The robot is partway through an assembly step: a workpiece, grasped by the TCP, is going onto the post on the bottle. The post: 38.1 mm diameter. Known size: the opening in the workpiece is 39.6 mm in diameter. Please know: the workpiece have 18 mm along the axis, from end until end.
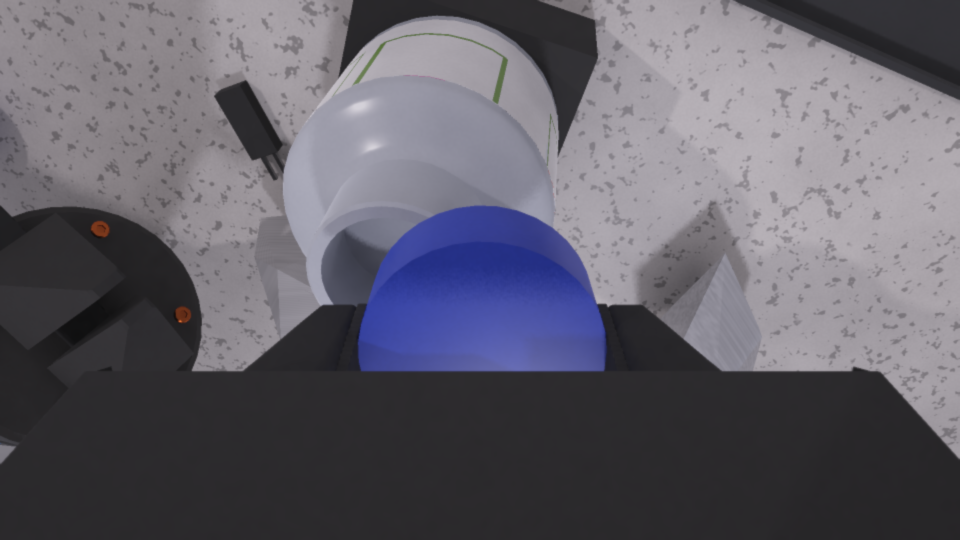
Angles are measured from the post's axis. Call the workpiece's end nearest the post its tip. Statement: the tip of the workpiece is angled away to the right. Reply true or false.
false
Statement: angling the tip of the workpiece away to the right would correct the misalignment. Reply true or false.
true
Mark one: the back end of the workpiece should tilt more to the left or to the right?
left
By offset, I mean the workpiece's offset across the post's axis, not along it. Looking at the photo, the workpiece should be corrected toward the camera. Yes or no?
No
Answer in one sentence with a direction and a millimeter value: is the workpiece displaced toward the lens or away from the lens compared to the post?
It is displaced 7.1 mm toward the lens.
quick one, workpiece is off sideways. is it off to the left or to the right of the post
to the right
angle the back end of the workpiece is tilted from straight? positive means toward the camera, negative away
+11°
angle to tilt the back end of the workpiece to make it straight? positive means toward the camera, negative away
-11°
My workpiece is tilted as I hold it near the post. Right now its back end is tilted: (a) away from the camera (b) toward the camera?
b
